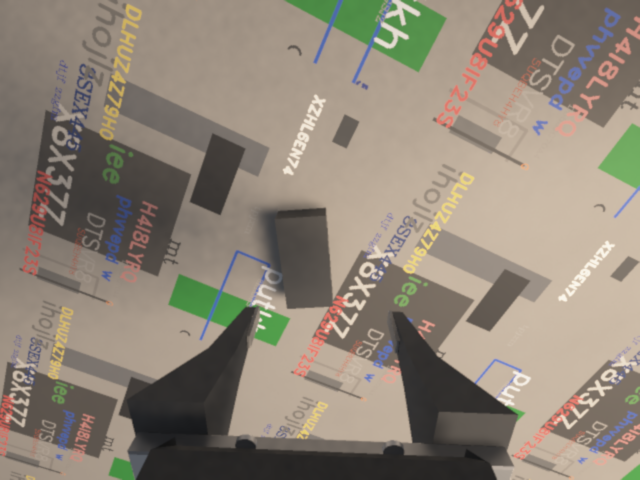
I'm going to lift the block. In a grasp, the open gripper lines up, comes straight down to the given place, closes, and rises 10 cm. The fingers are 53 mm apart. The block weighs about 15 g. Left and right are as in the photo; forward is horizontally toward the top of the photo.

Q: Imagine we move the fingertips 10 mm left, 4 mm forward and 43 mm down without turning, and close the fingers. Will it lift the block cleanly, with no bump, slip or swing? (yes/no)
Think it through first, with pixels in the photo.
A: Open fingertips: [254, 259] and [356, 262]
Their height above the table: 7 mm
Way in: clear.
The fingers overlap it by 6 mm from their tips.
Width at the pads: 24 mm
Once gripped, the pads press on it about 5° from head-on.
Weight: about 15 g
Center of mass: [306, 259], 1 mm horizontally from the middle of where it's gripped
The pads can hold that.
Answer: yes

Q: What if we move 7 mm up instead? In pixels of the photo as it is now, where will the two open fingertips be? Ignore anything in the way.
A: [256, 322] and [390, 326]

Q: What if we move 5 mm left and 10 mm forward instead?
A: [245, 289] and [375, 294]

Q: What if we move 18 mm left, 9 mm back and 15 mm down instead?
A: [228, 309] and [342, 313]

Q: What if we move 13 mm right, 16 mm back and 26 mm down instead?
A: [296, 309] and [402, 313]

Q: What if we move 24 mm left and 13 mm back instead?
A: [206, 335] and [328, 340]

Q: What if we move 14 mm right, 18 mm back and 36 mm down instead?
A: [300, 301] and [401, 305]
